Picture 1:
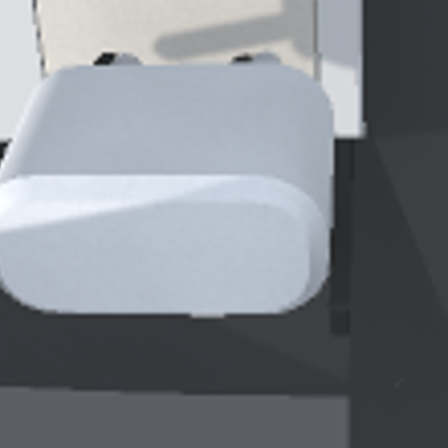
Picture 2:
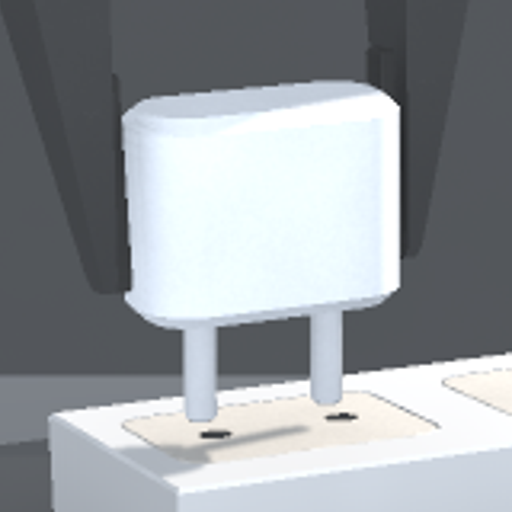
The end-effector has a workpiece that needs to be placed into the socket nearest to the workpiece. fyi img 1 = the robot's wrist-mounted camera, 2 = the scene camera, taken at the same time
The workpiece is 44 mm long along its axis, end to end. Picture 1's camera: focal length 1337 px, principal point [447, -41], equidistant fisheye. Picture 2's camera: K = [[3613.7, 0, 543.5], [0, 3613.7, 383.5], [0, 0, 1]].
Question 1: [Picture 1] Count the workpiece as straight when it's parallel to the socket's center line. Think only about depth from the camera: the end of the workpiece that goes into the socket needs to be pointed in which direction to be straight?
Toward the camera

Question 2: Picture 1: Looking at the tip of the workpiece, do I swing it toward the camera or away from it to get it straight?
Toward

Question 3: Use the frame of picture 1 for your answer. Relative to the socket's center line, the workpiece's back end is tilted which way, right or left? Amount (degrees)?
left, 1°
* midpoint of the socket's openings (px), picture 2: [279, 425]
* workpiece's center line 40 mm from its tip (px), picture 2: [261, 128]
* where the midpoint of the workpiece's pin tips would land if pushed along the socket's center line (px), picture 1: [199, 53]
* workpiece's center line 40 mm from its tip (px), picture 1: [153, 236]
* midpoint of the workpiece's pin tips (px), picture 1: [196, 65]
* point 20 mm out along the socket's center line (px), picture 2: [273, 285]
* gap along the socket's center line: 3 mm

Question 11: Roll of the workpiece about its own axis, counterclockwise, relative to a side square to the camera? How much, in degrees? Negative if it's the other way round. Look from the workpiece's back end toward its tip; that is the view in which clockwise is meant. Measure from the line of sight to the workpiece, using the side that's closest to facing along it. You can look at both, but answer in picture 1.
18
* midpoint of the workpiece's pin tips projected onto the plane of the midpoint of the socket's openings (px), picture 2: [265, 432]
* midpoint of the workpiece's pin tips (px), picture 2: [264, 410]

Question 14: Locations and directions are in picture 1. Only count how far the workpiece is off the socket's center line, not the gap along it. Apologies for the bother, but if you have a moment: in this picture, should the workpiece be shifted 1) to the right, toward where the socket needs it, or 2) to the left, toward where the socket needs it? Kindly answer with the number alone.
2
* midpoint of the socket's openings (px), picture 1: [178, 68]

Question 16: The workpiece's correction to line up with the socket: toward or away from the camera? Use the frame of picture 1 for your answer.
Away
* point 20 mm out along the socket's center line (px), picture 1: [158, 154]
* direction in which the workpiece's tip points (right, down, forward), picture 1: [-0.05, -0.40, 0.92]

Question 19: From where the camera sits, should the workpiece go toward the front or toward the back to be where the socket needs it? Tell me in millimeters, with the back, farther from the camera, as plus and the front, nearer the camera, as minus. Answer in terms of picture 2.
+3 mm
